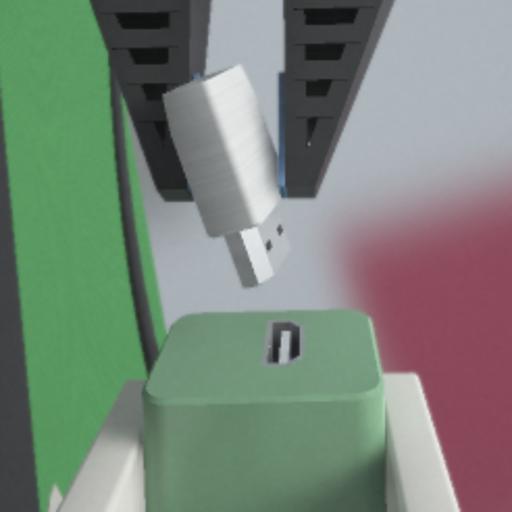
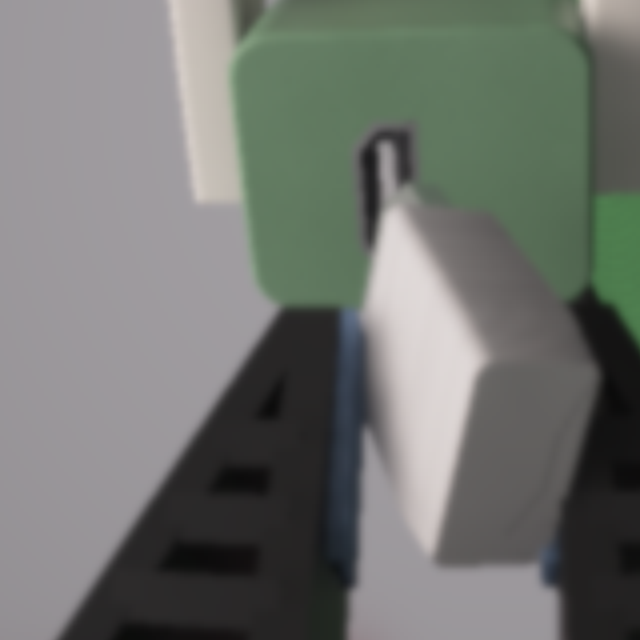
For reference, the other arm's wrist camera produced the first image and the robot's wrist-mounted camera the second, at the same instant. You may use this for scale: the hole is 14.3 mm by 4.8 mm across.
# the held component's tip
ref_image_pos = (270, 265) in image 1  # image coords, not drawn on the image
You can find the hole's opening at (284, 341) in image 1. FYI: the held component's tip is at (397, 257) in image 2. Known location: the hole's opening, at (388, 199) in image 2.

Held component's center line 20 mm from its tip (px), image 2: (462, 377)
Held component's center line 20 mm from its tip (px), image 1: (227, 147)
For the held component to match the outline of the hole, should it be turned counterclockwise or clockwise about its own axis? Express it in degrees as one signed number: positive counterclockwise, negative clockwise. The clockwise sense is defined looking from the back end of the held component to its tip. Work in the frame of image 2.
14
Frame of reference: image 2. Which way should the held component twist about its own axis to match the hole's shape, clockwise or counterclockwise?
Counterclockwise
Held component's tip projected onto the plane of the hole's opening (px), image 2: (408, 198)
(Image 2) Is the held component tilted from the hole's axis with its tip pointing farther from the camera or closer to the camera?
Farther
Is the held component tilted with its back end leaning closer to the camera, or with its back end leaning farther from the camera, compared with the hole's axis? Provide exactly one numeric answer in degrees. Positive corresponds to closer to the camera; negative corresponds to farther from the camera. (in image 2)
6
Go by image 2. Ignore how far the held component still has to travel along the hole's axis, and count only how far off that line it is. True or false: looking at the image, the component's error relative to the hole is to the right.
True
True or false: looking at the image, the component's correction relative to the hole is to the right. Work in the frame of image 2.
False
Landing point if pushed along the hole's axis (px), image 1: (272, 341)
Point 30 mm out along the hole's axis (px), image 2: (349, 373)
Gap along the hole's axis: 12 mm
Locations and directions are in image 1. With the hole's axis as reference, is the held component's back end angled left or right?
Left
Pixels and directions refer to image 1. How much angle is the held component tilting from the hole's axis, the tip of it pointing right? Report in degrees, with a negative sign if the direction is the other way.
18
